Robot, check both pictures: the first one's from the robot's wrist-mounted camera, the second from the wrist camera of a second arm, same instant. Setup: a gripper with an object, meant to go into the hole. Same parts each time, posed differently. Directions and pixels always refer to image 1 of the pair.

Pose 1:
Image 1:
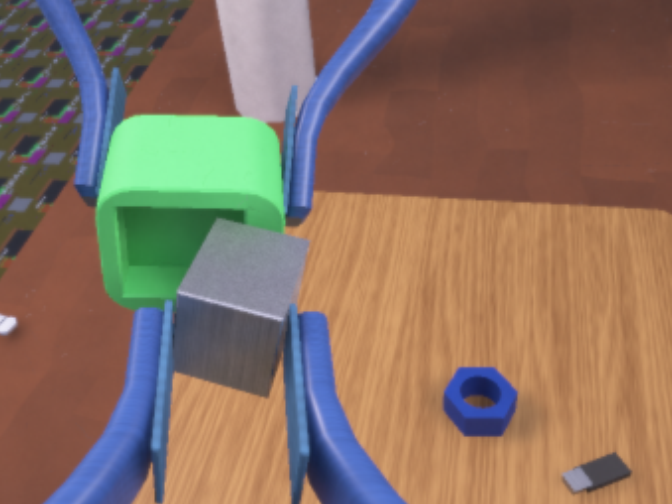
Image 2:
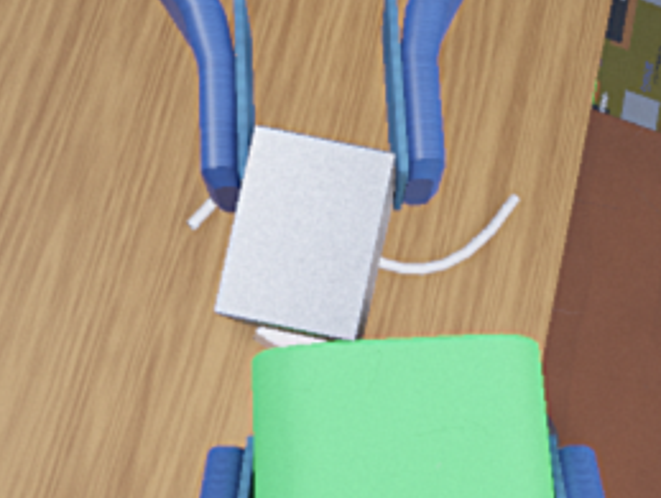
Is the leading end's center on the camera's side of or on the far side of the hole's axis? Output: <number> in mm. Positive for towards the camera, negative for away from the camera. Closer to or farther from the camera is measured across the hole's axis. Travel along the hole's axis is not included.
2.3
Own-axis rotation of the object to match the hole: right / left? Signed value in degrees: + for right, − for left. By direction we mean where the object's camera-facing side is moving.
-4
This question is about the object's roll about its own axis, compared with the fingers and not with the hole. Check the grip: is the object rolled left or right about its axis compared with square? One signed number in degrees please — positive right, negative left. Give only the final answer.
5
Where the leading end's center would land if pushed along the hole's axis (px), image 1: (256, 249)

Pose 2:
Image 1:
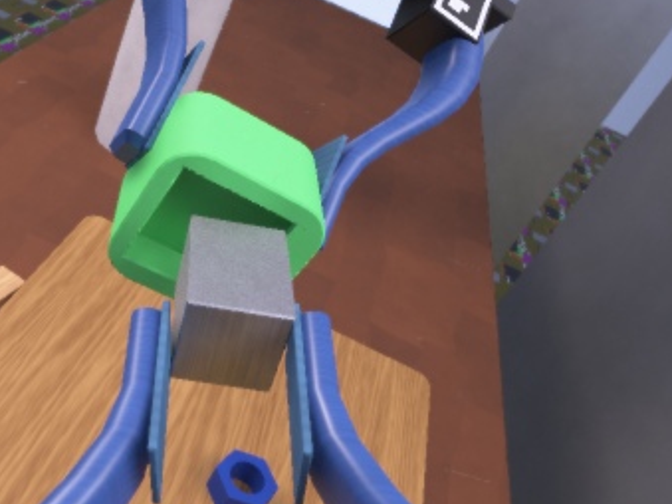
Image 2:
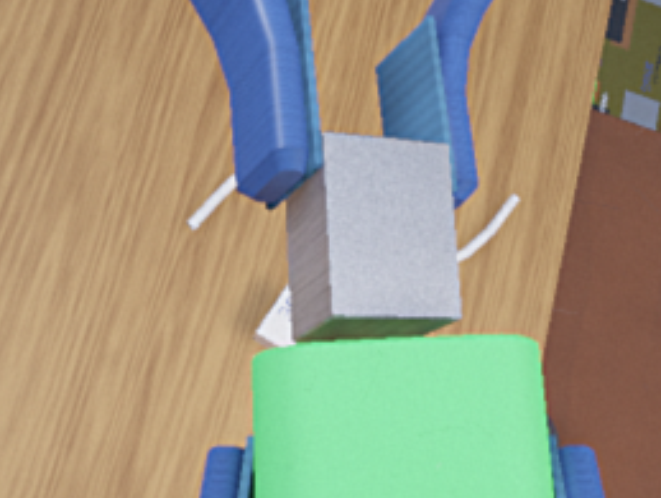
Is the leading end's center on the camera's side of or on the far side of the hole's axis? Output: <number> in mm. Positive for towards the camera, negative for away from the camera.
-1.0
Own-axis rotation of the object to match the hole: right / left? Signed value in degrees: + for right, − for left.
19
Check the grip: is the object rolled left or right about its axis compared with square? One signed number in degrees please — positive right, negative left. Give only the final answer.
11
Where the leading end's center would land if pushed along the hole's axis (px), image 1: (229, 245)
